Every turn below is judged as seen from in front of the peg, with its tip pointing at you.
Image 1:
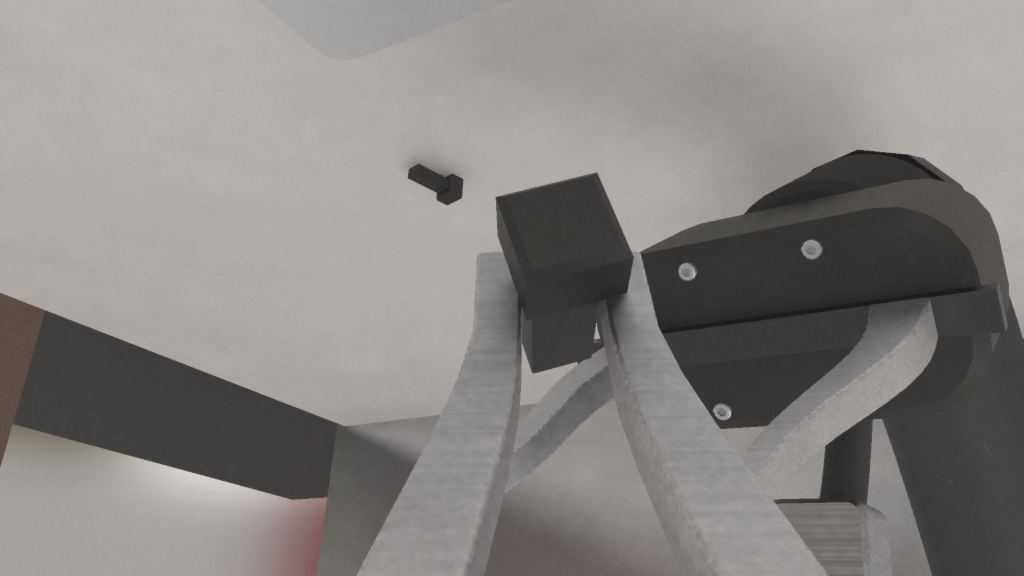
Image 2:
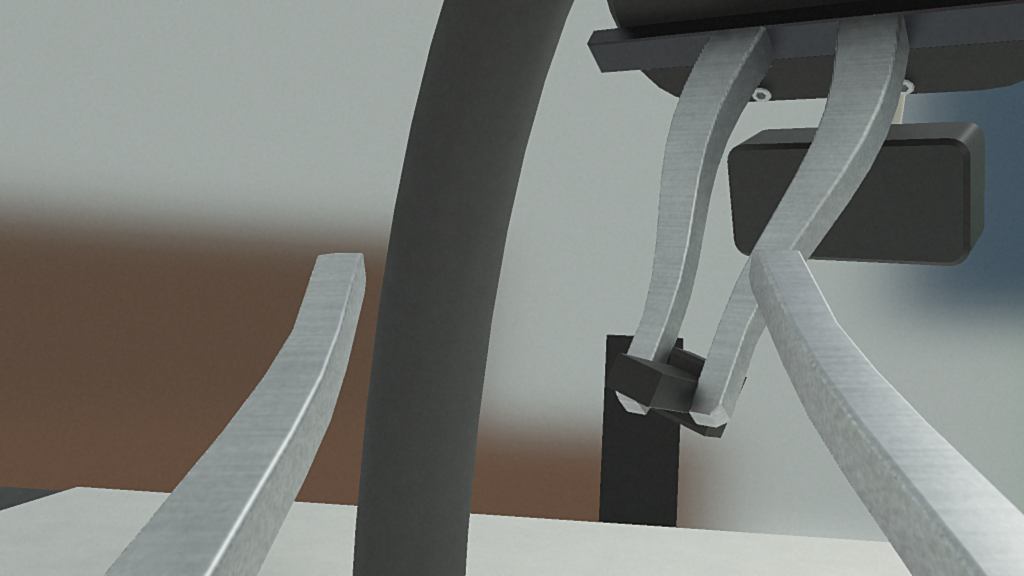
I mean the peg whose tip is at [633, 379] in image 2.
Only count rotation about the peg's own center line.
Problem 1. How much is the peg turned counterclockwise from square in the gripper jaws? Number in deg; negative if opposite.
-16
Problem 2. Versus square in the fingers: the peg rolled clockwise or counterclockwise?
clockwise
